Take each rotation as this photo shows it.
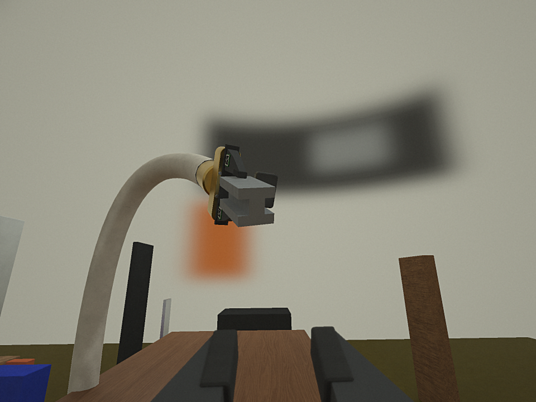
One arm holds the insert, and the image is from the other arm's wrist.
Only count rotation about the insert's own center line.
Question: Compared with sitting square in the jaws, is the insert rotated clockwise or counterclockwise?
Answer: counterclockwise
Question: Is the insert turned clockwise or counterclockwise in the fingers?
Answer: counterclockwise
